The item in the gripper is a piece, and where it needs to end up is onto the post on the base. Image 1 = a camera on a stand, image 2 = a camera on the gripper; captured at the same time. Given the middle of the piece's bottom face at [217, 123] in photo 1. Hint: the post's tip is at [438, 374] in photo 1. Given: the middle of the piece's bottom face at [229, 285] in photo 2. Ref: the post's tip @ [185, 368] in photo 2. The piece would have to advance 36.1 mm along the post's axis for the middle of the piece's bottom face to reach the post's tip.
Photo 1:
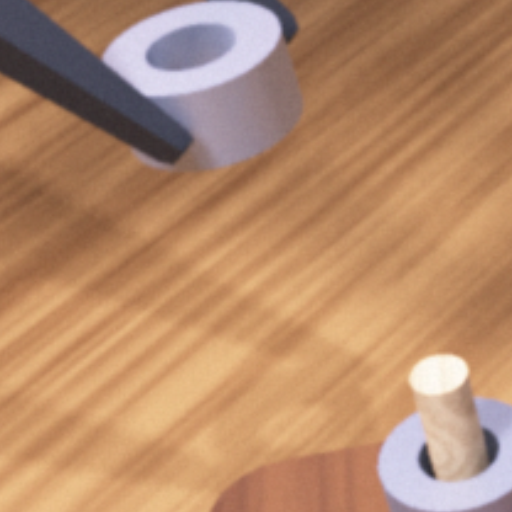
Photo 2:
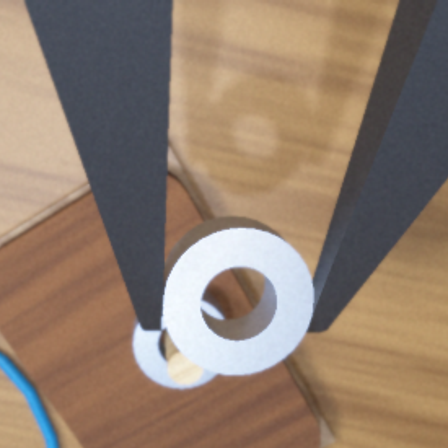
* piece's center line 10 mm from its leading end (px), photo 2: [236, 300]

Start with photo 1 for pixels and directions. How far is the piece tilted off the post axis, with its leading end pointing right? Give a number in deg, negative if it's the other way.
1.1
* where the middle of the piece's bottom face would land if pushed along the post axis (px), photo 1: [279, 314]
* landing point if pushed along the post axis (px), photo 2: [213, 239]
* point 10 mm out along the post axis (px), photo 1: [425, 323]

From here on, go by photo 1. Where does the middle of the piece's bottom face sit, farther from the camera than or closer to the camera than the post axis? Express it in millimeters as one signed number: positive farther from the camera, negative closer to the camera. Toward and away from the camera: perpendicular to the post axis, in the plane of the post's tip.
23.9

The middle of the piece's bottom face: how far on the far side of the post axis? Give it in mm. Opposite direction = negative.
23.9

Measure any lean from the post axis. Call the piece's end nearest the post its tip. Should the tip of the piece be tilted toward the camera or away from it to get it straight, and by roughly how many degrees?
Away from the camera, 2.3°

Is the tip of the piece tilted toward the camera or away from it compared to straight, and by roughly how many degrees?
Toward the camera, 2.3°

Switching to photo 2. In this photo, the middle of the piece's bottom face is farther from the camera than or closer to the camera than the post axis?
closer

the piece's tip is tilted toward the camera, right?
no

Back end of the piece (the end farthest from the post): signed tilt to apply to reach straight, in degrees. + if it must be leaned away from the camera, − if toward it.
2.0°
